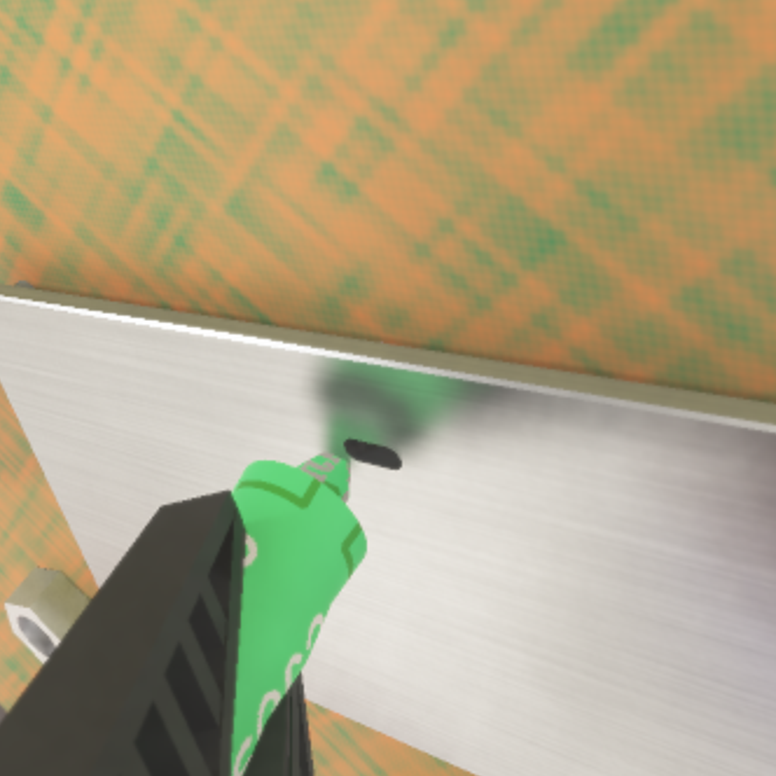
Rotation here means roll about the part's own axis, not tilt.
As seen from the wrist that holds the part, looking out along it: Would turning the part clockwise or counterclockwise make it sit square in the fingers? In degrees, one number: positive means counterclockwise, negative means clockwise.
13

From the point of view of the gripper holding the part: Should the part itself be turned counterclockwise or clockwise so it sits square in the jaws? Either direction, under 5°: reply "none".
Counterclockwise

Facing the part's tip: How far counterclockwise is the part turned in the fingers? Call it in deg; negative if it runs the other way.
13
